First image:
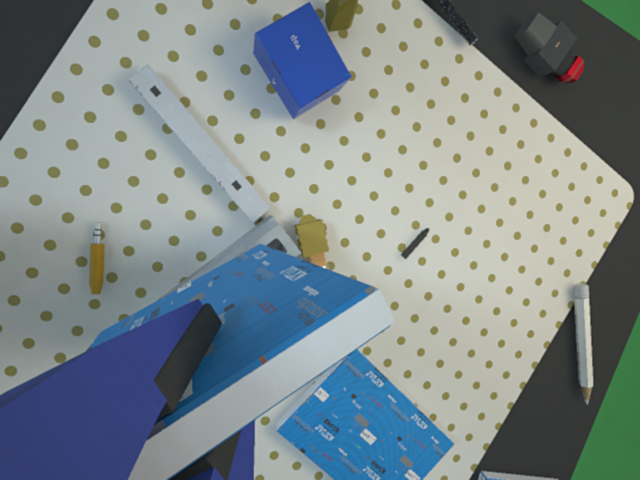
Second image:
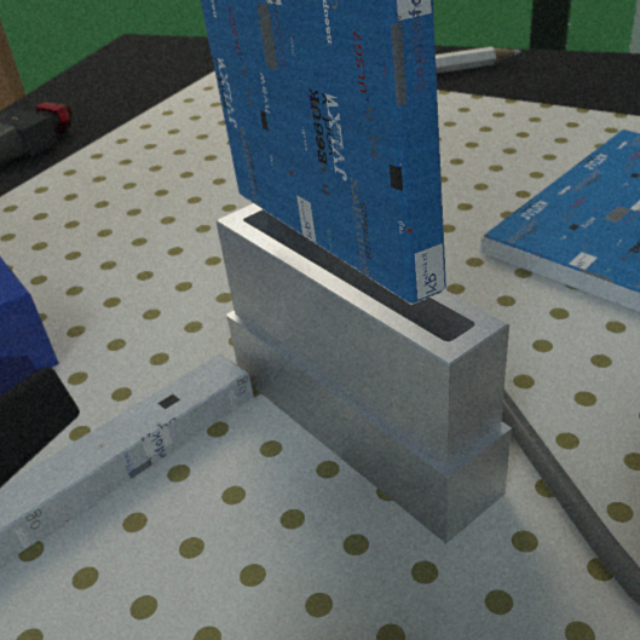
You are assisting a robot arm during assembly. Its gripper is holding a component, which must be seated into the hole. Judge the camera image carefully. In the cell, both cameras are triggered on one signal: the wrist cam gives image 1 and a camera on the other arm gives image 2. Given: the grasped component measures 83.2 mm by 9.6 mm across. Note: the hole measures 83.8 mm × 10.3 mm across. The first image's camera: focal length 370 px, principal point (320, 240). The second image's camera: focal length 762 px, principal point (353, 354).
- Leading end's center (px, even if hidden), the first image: (190, 293)
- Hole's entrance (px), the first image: (220, 292)
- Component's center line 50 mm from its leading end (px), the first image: (190, 320)
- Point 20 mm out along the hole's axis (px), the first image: (218, 301)
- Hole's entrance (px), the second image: (345, 265)
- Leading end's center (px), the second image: (326, 237)
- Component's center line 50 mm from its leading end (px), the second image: (295, 11)
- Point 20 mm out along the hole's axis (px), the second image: (340, 198)
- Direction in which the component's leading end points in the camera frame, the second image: [0.11, 0.83, 0.54]
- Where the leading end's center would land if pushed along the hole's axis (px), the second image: (332, 295)
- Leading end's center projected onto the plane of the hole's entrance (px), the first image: (194, 285)
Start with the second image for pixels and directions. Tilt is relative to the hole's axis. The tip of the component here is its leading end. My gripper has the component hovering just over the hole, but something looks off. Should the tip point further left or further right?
Further left.
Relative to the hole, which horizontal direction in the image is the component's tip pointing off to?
Right
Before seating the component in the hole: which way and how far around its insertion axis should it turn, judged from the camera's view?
counterclockwise 10°
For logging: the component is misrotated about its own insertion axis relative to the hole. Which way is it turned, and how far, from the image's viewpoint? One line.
clockwise 10 degrees
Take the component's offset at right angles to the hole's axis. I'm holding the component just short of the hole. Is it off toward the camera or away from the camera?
It's off toward the camera.
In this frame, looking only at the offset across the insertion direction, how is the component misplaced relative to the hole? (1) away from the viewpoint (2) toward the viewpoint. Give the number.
2
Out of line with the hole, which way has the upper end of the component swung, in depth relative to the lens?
Away from the lens
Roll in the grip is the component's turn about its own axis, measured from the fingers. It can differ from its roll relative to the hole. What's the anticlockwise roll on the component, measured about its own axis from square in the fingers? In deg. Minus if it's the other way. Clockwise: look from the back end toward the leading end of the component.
-1
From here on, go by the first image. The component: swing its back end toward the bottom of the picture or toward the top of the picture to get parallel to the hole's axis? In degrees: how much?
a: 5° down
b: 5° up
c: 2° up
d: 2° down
d
